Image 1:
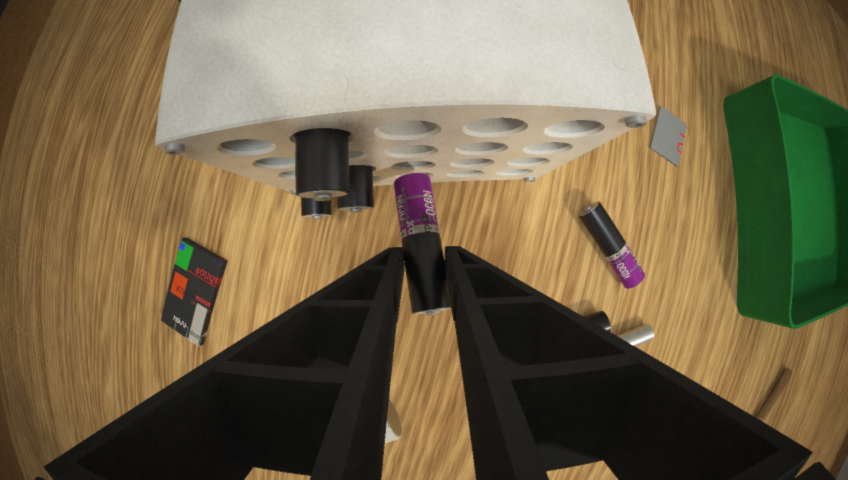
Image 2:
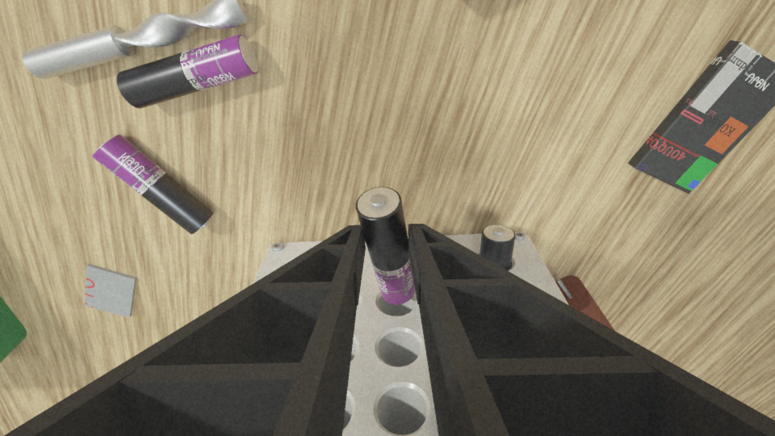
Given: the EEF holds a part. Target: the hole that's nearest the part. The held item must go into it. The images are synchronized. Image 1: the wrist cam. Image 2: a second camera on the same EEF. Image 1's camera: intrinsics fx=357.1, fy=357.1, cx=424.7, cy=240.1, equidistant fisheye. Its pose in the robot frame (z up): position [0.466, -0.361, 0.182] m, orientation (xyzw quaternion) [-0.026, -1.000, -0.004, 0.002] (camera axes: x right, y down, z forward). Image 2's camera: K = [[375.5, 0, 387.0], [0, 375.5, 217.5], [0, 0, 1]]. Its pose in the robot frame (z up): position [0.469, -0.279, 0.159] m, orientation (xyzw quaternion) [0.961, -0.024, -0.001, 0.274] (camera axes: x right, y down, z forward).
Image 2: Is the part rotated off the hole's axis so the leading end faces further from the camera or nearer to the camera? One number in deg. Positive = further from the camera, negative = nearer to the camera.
+15
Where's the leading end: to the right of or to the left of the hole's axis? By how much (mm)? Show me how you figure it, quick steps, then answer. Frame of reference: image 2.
Leading end at (398, 289), hole at (396, 300)
Gap along the axis ≈ 5.7 mm
Pushed straight in, it lands at (398, 299)
Its miss has a component of 1.8 px to the right
Scale that way ≈ 2.44 px/mm
Offset = 1.8 / 2.44 = 0.7 mm
Final answer: 0.7 mm right
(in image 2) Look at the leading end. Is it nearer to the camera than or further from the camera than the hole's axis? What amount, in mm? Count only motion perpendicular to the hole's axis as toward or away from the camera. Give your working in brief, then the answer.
Image 2: leading end at (398, 289), hole at (396, 300)
Image 1: leading end at (411, 180), hole at (413, 165)
Let g be the gap along the axis, d the offset away from image 2's camera, and s the offset to the right in image 2
s ≈ 0.8 mm
In image 2 it looks 4.3 mm out along the axis: 0.72 g + 0.7 d = 4.3
In image 1 it looks 5.7 mm out along the axis: 0.98 g + 0.2 d = 5.7
Solving: g = 5.8 mm, d = 0.2 mm
Final answer: 0.2 mm further
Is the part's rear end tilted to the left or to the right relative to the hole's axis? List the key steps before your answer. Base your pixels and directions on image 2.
Leading end at (398, 289)
50 mm back along its center line: (378, 201)
If it were straight, that would be at (393, 176)
The difference has a component of 15.7 px to the left
At about 3.14 px/mm, that's 15.7 / 3.14 = 5.0 mm
Its rear end leans asin(5.0 / 50) = 6° that way, so its leading end points to the right
Final answer: left
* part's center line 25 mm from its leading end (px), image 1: (421, 242)
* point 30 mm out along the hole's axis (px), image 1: (416, 243)
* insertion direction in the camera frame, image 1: [-0.05, -1.00, -0.01]
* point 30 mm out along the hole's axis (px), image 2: (394, 240)
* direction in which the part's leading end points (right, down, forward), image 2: [0.14, 0.67, 0.73]
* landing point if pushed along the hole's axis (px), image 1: (411, 166)
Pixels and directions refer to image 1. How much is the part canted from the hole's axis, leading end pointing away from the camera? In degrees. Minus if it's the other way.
+15
